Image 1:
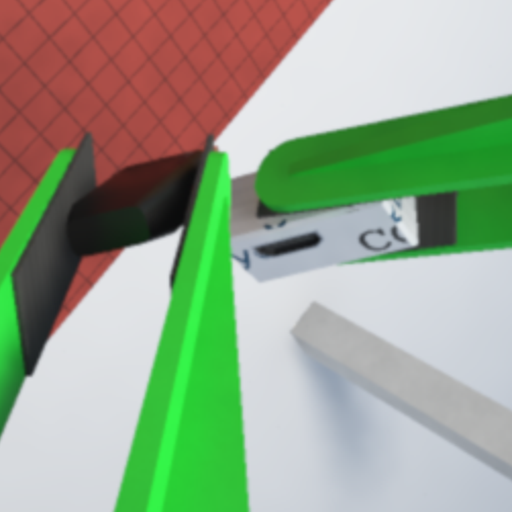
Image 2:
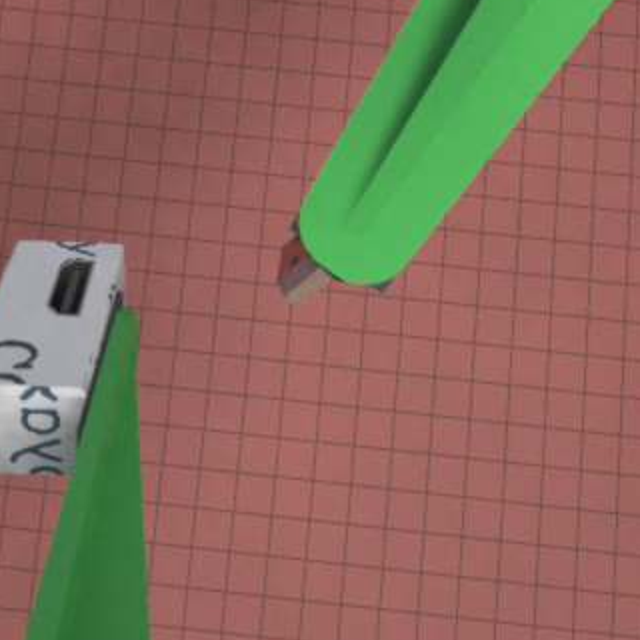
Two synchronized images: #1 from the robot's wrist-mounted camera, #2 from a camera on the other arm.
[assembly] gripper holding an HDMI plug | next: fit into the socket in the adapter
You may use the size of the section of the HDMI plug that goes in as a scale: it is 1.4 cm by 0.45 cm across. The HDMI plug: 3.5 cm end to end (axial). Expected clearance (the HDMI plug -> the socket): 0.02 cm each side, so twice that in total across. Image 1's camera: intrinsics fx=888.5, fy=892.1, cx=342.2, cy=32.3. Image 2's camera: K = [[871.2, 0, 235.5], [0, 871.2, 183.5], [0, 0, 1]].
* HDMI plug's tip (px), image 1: x=185, y=165
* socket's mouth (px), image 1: x=289, y=245
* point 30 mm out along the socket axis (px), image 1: x=283, y=389
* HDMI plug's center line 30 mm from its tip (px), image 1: x=121, y=220
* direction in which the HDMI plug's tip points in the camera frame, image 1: [0.15, -0.12, 0.98]
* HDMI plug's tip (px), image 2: x=288, y=272
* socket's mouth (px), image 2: x=70, y=286
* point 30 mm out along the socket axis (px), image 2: x=57, y=115
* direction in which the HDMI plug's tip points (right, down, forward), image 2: [-0.64, 0.60, 0.48]
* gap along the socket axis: 1.8 mm
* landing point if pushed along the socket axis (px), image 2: x=288, y=281
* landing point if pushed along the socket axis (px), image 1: x=186, y=157
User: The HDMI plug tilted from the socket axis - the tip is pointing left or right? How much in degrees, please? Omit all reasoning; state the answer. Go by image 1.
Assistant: right, 13°
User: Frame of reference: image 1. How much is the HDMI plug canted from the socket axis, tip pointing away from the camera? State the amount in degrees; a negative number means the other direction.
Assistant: 37
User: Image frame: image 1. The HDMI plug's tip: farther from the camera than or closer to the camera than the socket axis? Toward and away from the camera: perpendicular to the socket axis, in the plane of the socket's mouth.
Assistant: closer
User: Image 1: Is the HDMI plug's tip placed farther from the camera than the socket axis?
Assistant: no
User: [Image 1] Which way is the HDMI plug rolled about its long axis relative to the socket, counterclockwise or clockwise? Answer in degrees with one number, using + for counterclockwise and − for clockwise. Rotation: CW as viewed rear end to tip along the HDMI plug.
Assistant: -6
